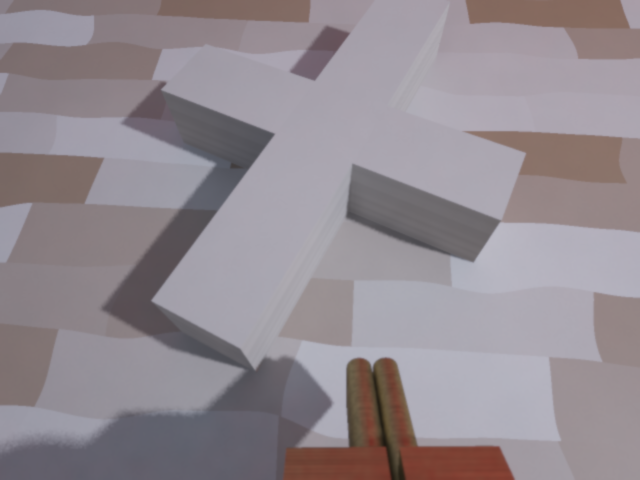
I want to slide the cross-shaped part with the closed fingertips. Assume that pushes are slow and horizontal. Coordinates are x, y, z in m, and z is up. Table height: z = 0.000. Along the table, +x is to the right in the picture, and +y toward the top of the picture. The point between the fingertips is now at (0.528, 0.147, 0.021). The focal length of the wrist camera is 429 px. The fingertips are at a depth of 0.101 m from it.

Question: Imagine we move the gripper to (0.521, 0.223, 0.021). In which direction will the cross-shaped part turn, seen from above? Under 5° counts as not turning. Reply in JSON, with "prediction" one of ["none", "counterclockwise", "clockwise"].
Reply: {"prediction": "none"}

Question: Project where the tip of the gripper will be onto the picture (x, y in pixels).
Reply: (337, 140)

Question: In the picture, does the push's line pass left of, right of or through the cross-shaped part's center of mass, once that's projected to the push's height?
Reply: Through it
